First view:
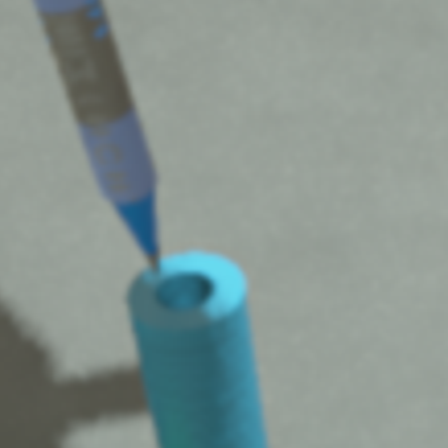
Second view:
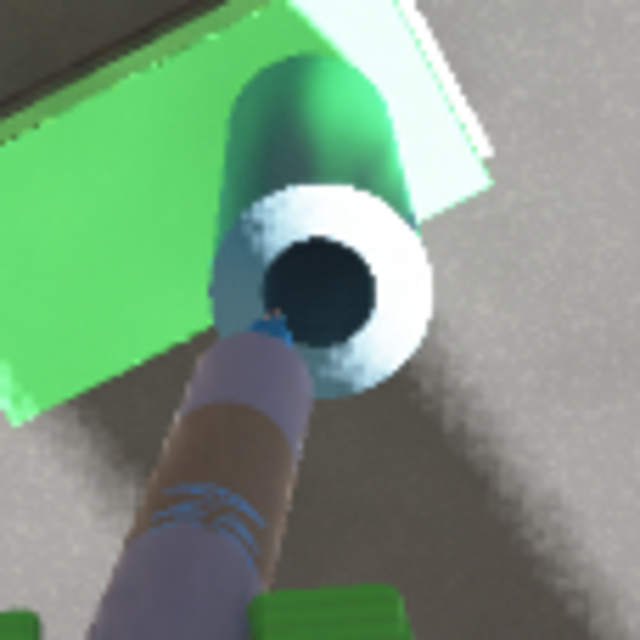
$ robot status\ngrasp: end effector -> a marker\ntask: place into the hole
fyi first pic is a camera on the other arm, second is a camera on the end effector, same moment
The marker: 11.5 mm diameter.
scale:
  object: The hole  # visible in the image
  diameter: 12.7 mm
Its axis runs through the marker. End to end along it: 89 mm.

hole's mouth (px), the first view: [185, 290]
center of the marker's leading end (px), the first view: [157, 270]
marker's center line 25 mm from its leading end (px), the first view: [124, 170]
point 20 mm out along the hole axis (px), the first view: [171, 211]
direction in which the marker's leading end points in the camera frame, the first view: [0.17, 0.76, 0.62]
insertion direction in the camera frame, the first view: [0.07, 0.78, 0.62]
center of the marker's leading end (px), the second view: [276, 314]
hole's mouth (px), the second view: [319, 292]
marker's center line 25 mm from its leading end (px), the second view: [248, 403]
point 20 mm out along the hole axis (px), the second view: [323, 358]
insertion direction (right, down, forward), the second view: [0.03, -0.14, 0.99]
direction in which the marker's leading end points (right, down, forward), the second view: [0.14, -0.14, 0.98]
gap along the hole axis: 6.5 mm
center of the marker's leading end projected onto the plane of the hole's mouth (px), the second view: [276, 294]
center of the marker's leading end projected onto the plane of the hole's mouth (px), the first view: [162, 295]

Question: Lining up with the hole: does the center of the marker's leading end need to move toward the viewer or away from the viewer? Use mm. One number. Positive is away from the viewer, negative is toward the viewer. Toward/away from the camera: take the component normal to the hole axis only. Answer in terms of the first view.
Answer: +0.4

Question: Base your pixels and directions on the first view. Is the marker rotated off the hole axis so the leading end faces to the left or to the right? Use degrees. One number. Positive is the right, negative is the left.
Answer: +6

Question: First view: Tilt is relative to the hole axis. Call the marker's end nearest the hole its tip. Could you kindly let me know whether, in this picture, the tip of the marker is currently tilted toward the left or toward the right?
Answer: The tip is tilted toward the right.

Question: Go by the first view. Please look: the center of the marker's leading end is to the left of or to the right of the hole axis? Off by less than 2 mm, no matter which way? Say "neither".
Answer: left

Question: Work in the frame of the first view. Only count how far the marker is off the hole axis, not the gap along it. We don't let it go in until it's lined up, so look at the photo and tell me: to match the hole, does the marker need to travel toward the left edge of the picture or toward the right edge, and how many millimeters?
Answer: Toward the right edge, 4.7 mm

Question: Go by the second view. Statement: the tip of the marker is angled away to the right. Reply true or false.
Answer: true

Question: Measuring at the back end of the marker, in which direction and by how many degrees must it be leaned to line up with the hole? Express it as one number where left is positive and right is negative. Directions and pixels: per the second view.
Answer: -6°
